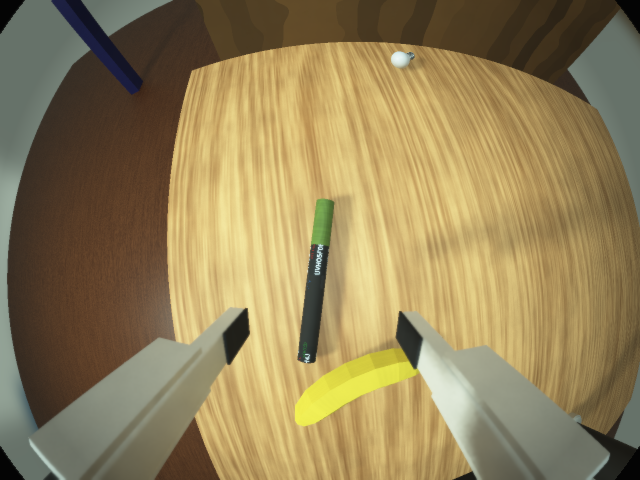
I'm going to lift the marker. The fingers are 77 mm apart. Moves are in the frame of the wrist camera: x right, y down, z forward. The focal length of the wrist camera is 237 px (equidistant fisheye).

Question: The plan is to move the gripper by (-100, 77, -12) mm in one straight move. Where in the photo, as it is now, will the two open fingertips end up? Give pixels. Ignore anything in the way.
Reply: (131, 404) and (222, 436)

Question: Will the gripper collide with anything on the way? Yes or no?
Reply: No
